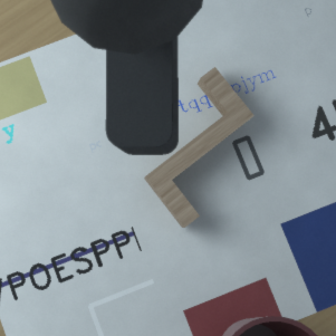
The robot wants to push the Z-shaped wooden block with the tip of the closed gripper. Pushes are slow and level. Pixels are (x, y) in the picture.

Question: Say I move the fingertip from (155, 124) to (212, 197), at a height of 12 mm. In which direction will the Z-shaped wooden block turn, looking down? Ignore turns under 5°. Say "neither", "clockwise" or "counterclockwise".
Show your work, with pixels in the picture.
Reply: In the picture, it goes mostly down.
The center of mass is at (198, 147).
The push's line passes left of the center of mass.
Pushing down, left of the center of mass, turns it counterclockwise.
Answer: counterclockwise
